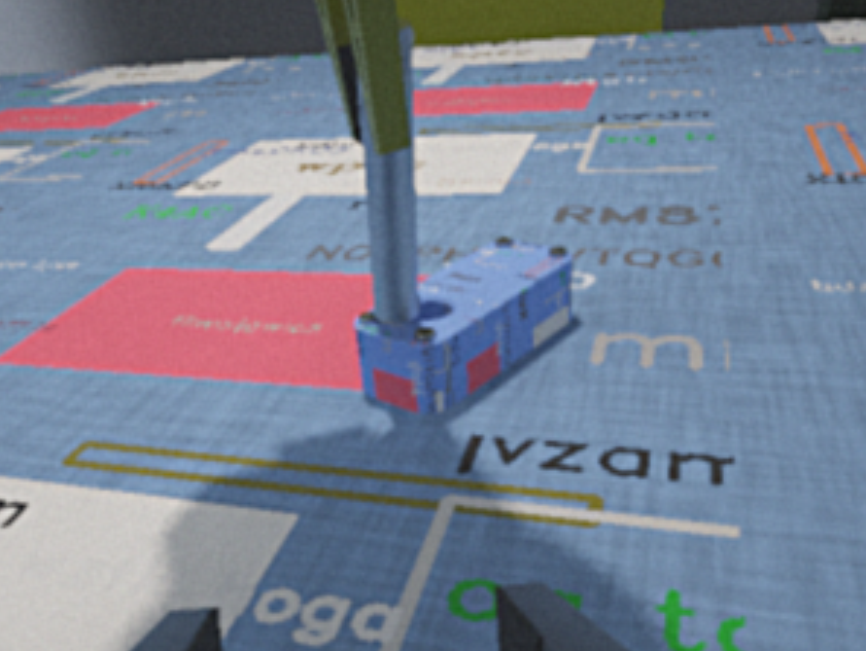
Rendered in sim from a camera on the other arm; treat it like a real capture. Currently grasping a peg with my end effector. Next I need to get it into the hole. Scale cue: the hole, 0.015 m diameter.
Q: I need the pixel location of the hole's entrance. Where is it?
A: (426, 308)

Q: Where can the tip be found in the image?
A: (396, 310)

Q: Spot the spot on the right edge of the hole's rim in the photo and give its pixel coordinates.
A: (452, 305)

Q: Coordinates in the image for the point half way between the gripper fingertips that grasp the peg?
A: (379, 143)

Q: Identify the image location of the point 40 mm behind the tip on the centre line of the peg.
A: (389, 170)

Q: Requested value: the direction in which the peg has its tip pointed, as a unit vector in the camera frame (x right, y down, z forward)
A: [0.06, 0.77, 0.64]

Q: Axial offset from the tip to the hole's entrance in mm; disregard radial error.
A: 3.9 mm

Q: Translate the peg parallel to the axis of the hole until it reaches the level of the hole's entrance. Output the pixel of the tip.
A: (397, 323)

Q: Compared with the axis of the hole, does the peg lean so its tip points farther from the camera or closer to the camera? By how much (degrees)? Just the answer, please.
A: Farther, 8 degrees

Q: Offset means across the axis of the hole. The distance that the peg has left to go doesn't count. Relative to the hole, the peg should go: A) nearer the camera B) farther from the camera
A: B

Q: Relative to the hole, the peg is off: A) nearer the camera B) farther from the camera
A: A

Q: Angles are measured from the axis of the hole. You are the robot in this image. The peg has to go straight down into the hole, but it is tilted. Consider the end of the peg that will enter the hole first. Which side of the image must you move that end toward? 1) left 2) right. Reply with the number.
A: 2

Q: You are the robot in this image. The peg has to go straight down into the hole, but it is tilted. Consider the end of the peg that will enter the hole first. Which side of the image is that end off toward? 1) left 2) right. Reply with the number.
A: 1

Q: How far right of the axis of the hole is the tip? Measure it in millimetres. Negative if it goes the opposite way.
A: -8.5

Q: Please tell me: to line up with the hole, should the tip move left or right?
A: Right
